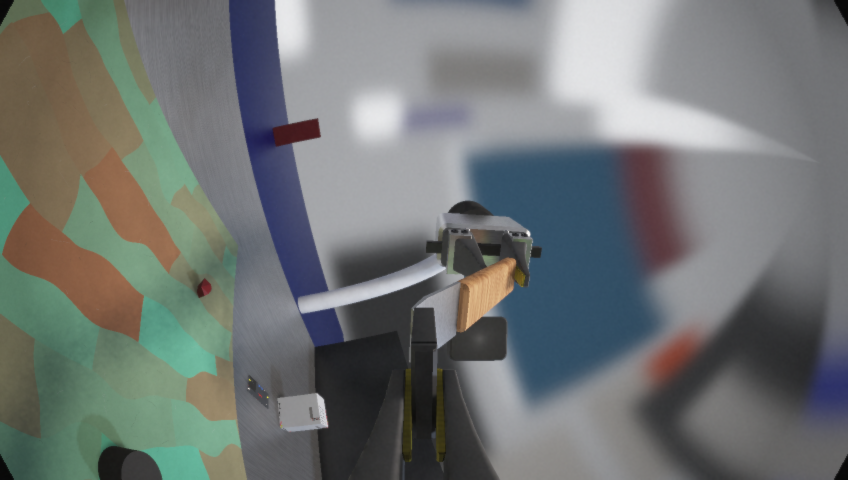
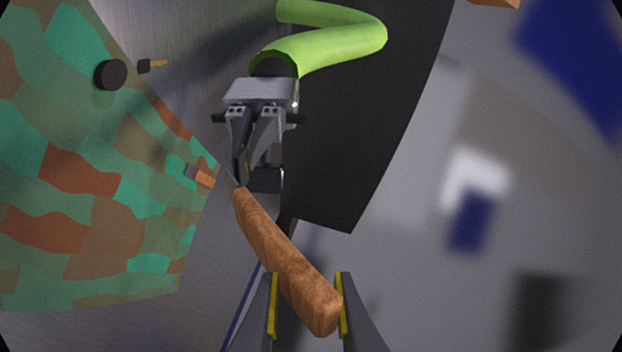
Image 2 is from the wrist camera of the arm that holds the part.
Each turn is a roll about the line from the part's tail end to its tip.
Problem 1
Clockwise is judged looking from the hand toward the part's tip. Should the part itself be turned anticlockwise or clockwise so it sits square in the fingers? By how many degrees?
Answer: 0°
